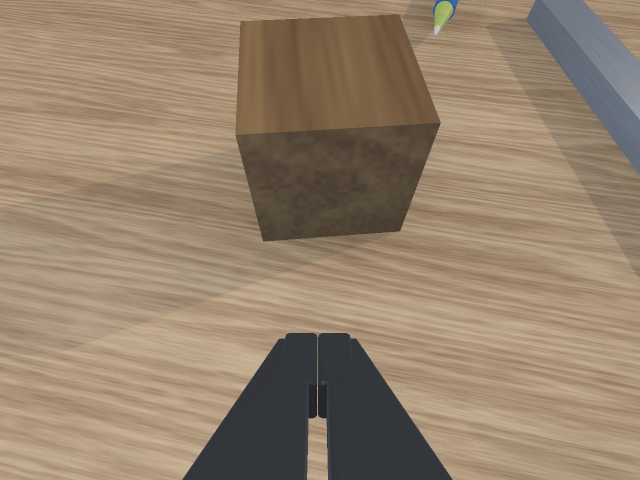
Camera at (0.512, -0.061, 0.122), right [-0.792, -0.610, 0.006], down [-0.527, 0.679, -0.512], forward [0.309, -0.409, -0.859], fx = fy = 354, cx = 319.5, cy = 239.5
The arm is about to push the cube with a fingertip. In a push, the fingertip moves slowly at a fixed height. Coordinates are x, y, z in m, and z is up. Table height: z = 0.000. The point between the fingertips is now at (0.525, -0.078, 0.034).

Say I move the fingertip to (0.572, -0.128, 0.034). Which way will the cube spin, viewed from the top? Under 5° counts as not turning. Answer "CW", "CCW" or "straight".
CW
